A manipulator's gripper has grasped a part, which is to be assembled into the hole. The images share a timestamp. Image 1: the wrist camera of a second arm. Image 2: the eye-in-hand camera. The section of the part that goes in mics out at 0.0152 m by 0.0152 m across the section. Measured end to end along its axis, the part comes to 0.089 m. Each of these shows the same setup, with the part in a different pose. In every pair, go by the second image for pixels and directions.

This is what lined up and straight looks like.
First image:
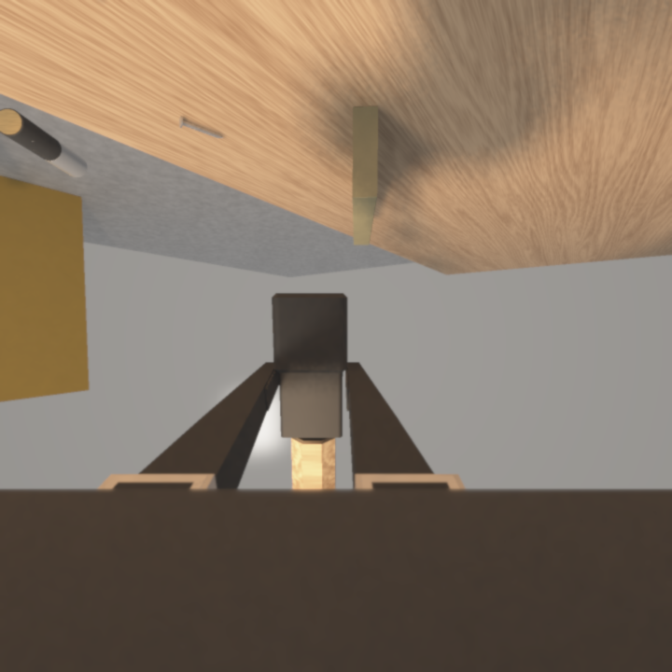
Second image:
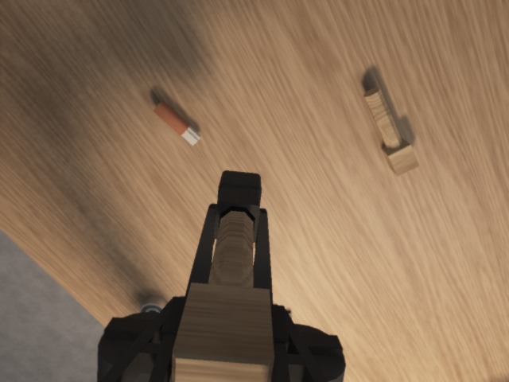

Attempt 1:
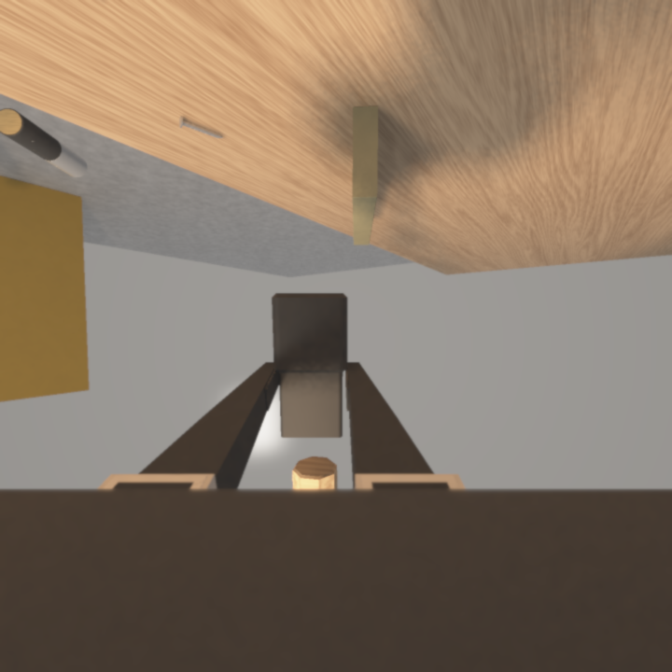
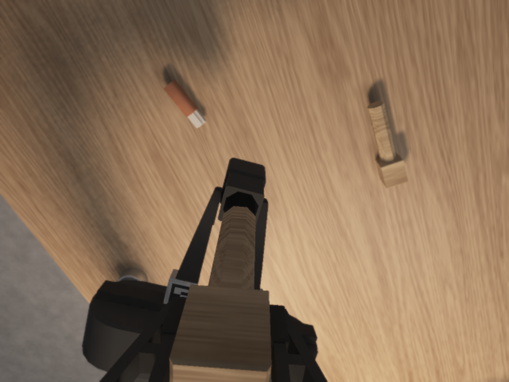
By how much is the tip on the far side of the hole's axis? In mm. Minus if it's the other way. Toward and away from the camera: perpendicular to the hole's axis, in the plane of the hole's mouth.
-0.9
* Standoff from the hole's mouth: 16.1 mm
